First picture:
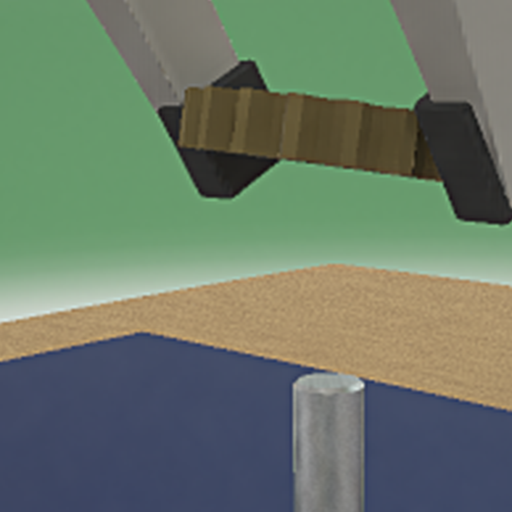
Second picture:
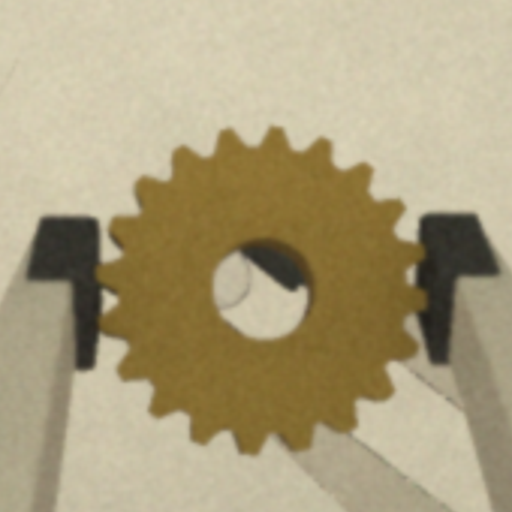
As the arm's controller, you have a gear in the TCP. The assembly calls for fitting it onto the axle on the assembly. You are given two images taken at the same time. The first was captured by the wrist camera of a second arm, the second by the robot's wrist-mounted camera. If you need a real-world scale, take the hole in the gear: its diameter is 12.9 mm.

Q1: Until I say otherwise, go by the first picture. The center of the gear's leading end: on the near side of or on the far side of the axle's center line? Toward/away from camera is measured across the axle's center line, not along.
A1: Near side

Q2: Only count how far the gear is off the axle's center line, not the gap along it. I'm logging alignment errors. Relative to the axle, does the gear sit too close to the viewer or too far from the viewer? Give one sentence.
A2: It sits too close to the viewer.

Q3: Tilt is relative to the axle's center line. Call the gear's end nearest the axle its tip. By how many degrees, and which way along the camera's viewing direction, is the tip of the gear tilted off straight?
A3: 3° toward the camera

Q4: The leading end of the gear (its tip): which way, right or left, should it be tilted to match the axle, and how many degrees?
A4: Right, 8°

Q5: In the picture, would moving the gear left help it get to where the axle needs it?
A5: Yes

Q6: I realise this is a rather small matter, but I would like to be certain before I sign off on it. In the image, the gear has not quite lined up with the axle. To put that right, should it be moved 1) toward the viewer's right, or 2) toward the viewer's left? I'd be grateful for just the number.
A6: 2
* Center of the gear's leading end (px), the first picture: (341, 167)
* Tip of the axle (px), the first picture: (328, 380)
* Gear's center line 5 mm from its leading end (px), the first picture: (346, 129)
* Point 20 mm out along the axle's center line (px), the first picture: (327, 235)
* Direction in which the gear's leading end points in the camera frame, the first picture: [-0.13, 0.96, 0.24]
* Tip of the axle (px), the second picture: (220, 278)
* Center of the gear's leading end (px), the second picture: (258, 294)
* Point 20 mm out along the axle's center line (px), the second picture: (222, 280)
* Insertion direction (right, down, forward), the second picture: [0.00, 0.18, 0.98]
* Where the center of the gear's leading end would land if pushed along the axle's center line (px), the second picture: (250, 288)
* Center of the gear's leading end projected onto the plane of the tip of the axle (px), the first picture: (342, 388)
